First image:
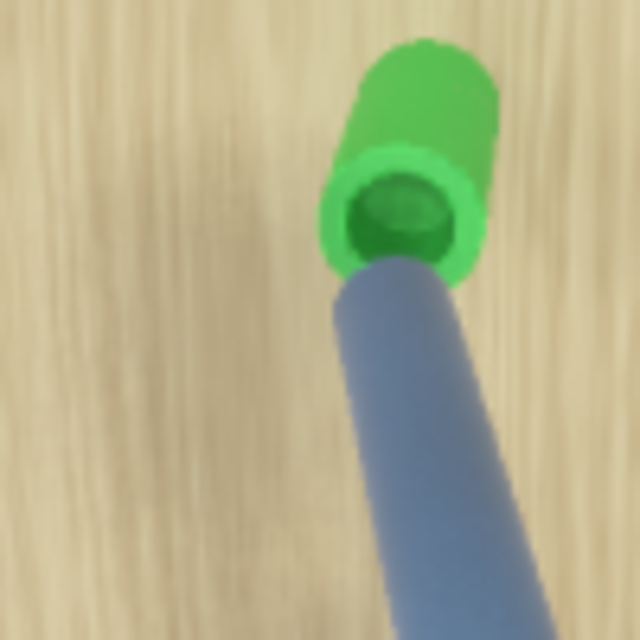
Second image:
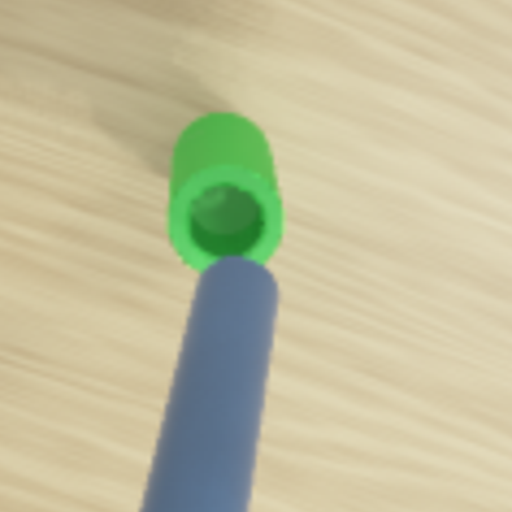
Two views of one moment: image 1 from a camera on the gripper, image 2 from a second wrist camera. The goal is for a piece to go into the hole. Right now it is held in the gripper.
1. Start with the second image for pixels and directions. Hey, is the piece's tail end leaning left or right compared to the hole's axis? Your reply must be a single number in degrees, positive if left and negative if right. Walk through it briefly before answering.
Tip at (237, 294)
50 mm back along its center line: (197, 496)
If it were straight, that would be at (246, 436)
The difference has a component of 53.2 px left
At about 8.99 px/mm, that's 53.2 / 8.99 = 5.9 mm
Its tail end leans asin(5.9 / 50) = 7° that way, so its tip points right
Answer: 7
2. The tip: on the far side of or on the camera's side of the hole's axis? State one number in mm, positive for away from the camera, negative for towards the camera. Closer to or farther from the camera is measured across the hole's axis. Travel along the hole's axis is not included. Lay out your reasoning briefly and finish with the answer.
The second image: tip at (237, 294), hole at (225, 223)
The first image: tip at (393, 313), hole at (400, 227)
Let g be the gap along the axis, d the offset away from the second image's camera, and s the offset to the right in the second image
s ≈ 1.1 mm
In the second image it looks 10.1 mm out along the axis: 0.27 g + 0.96 d - 0.01 s = 10.1
In the first image it looks 8.3 mm out along the axis: 0.35 g - 0.56 d - 0.75 s = 8.3
Solving: g = 29.6 mm, d = 2.2 mm
Answer: 2.2
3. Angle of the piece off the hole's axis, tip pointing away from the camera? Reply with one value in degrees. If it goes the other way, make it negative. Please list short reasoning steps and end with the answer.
Tip at (237, 294)
50 mm back along its center line: (197, 496)
If it were straight, that would be at (246, 436)
The difference has a component of 60.1 px away from the camera
At about 8.14 px/mm, that's 60.1 / 8.14 = 7.4 mm
Its tail end leans asin(7.4 / 50) = 9° that way, so its tip points towards the camera
Answer: -9
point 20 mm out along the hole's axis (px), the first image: (385, 294)
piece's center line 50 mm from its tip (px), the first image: (462, 585)
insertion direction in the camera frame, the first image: [-0.02, -0.49, 0.87]
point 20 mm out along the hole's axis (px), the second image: (227, 259)
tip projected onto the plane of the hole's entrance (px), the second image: (233, 236)
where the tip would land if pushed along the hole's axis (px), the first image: (415, 211)
